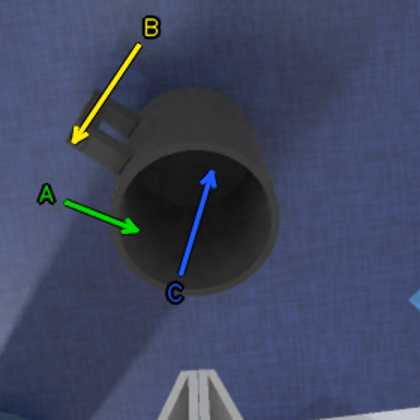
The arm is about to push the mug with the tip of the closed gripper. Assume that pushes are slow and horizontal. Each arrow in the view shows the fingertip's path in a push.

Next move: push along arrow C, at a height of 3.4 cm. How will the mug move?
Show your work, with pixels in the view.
The push goes from (181, 273) to (211, 172).
In the view, it goes mostly up.
The center of mass is at (182, 169).
The push's line passes right of the center of mass.
Pushing up, right of the center of mass, turns it counterclockwise.
Answer: It slides, and turns counterclockwise by about 25° (seen from above).
